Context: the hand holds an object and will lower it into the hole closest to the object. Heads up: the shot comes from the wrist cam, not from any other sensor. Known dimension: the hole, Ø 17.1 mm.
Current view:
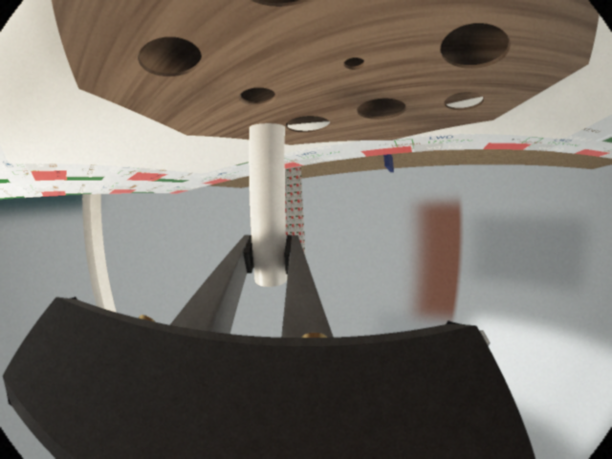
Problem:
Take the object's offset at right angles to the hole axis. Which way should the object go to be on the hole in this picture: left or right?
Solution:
left

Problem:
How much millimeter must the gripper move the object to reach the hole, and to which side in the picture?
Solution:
4.1 mm to the left

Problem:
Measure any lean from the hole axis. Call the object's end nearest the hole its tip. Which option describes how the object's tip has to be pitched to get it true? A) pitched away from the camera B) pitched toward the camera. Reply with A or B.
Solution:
A

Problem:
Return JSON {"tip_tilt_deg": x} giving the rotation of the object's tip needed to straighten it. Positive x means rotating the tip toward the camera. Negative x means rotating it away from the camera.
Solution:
{"tip_tilt_deg": -9}

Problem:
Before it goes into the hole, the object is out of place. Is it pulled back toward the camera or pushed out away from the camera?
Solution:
Pulled back

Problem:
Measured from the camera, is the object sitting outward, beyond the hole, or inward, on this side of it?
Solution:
Inward
